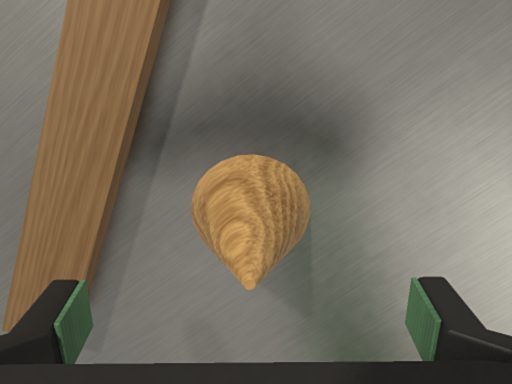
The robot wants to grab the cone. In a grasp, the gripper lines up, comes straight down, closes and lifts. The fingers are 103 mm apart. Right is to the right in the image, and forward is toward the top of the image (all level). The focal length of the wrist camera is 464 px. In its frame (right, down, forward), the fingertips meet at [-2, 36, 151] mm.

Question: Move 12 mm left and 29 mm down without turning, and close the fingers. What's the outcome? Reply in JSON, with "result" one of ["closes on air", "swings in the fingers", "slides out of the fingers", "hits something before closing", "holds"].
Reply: {"result": "holds"}

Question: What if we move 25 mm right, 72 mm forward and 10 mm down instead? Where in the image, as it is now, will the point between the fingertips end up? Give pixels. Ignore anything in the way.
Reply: [336, 71]

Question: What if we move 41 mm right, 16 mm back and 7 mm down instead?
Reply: [364, 326]

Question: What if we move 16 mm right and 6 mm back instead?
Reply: [298, 316]

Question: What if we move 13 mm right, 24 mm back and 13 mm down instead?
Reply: [285, 334]

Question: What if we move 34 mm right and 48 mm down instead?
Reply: [331, 232]

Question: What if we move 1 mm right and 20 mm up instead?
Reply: [250, 343]
